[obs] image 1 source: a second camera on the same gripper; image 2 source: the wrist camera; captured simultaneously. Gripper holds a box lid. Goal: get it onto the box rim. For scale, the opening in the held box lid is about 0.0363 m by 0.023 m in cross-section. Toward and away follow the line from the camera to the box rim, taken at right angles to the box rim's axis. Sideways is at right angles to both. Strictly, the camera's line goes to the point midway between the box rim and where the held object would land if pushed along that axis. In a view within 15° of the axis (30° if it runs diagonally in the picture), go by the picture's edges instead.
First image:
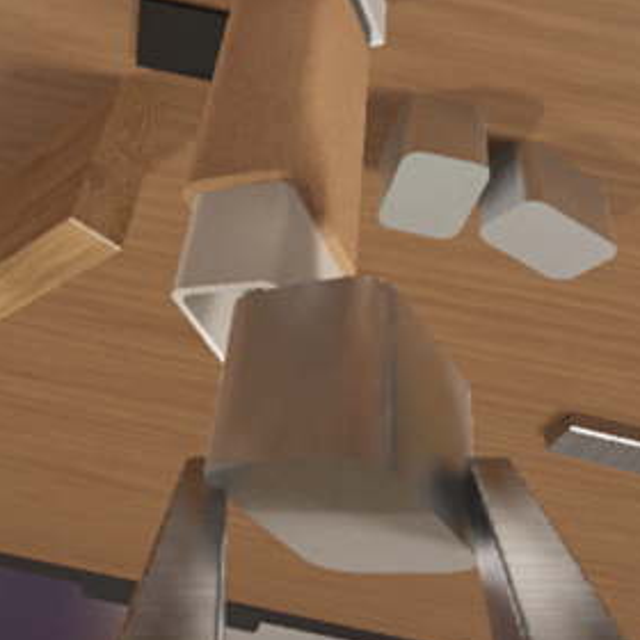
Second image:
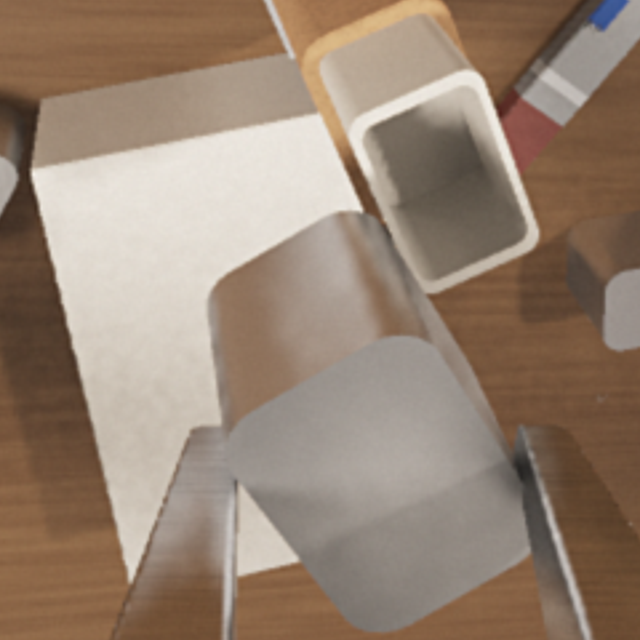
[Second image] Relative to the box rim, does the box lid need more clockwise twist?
Yes.
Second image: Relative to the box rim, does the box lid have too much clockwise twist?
No.
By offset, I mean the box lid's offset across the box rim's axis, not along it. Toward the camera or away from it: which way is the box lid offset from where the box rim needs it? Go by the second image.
Away
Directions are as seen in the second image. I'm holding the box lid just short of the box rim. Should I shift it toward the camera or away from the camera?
I should shift it toward the camera.
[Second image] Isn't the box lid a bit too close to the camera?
No
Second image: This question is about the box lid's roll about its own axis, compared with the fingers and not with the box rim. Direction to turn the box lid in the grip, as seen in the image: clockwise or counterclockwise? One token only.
clockwise
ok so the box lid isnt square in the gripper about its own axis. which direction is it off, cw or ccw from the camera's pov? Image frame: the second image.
ccw
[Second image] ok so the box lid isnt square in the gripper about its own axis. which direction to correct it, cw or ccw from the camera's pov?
cw
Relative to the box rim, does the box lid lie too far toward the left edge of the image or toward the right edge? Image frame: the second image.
It lies too far toward the left edge.
